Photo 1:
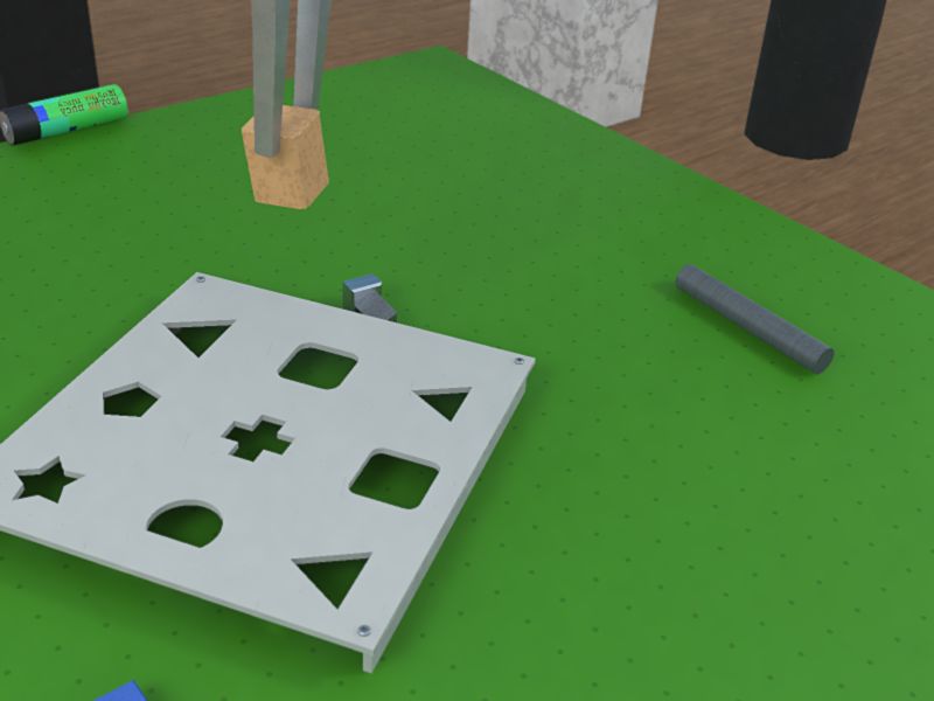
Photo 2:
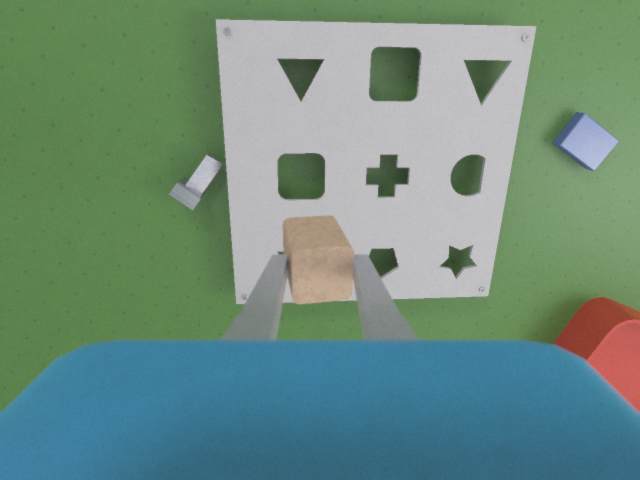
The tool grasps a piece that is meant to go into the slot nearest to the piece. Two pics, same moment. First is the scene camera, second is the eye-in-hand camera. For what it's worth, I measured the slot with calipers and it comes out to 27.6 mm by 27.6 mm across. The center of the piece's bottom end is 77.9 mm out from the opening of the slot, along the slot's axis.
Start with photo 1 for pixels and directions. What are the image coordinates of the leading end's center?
(292, 190)
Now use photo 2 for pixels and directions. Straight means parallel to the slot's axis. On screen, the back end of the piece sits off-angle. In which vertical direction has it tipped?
Down
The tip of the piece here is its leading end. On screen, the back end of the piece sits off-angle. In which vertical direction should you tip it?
Up
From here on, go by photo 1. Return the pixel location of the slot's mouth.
(318, 365)
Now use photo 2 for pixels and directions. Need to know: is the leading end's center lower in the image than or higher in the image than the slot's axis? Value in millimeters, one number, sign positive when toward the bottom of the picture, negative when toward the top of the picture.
9
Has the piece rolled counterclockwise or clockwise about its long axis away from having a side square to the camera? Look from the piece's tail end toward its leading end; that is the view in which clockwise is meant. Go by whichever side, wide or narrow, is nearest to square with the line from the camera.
Clockwise
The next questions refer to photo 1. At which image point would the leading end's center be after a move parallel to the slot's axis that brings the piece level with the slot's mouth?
(298, 360)
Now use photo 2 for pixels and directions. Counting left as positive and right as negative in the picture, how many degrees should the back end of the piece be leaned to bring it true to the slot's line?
6°
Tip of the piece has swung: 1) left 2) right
1
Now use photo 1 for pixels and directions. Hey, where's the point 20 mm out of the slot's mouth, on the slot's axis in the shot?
(317, 324)
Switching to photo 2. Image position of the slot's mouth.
(301, 177)
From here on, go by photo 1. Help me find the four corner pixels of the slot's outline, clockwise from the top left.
(303, 340), (362, 355), (334, 392), (272, 375)
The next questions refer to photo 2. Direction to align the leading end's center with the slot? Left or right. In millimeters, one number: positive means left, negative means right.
0
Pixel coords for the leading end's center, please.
(309, 241)
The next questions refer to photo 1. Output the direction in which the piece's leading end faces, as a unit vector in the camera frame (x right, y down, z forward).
[0.04, 0.77, 0.63]
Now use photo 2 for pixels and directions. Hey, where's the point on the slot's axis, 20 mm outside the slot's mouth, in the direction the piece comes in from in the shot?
(303, 185)
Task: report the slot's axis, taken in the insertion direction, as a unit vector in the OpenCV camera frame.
[-0.08, -0.37, 0.93]
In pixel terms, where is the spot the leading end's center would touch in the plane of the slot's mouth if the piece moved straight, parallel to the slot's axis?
(302, 192)
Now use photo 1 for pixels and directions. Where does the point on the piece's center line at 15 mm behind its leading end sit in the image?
(286, 155)
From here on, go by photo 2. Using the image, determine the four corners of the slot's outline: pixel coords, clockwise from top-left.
(277, 153), (325, 153), (324, 199), (278, 200)
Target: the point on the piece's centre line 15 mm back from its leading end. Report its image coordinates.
(316, 257)
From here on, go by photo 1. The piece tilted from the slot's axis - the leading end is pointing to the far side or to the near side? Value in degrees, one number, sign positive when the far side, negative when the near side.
3
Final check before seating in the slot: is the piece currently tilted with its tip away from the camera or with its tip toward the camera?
It is tilted with its tip 3° away from the camera.
